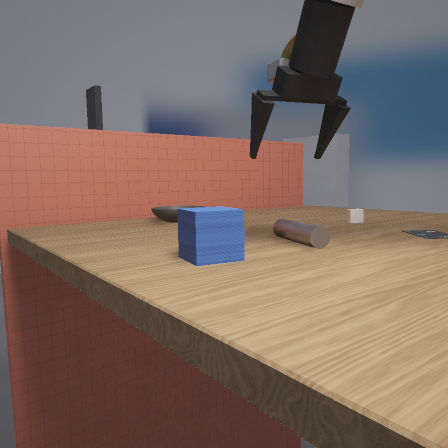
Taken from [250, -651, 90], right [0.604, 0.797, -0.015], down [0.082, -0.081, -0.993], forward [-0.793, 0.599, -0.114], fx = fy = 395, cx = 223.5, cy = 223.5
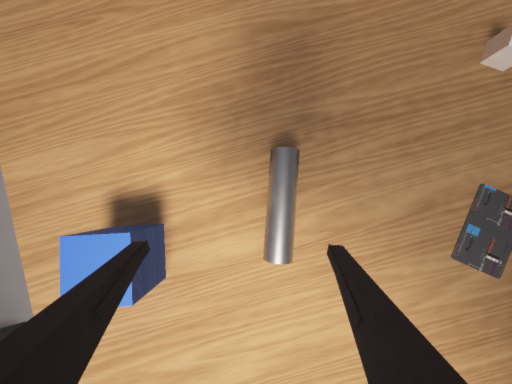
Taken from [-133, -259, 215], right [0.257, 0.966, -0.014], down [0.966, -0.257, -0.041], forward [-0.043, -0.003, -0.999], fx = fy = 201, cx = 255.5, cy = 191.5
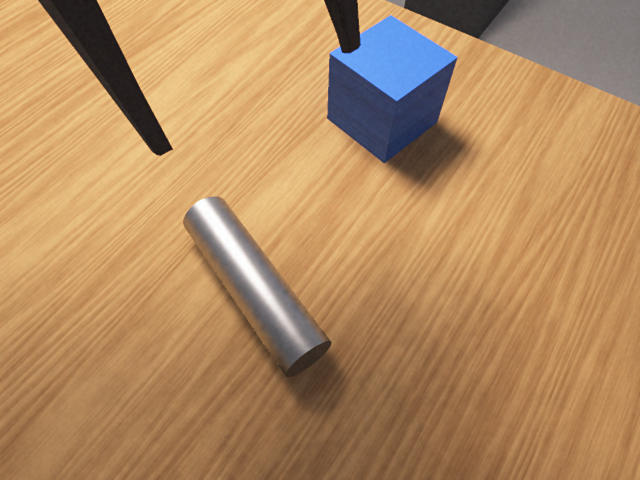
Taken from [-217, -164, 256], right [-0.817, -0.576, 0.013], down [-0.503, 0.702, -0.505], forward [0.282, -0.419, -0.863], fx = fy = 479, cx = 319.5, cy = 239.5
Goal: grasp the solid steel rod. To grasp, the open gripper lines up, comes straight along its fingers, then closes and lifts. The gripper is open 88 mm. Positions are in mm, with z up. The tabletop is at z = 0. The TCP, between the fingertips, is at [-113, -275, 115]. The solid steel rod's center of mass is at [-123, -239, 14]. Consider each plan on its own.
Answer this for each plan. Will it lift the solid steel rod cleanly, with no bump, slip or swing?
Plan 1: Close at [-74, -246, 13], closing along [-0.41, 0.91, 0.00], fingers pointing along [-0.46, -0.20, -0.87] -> No.
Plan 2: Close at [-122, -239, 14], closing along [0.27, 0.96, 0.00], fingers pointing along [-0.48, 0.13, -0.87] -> Yes.
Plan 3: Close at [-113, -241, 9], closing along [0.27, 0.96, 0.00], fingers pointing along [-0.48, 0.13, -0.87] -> Yes.
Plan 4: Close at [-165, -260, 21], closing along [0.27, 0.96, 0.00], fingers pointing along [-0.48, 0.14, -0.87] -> No.
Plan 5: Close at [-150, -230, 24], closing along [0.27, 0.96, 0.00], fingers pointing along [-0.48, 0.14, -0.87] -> No.
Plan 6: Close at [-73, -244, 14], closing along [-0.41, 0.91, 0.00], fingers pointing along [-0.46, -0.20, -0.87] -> No.
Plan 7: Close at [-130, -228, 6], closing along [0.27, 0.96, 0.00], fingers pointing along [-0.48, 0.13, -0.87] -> Yes.
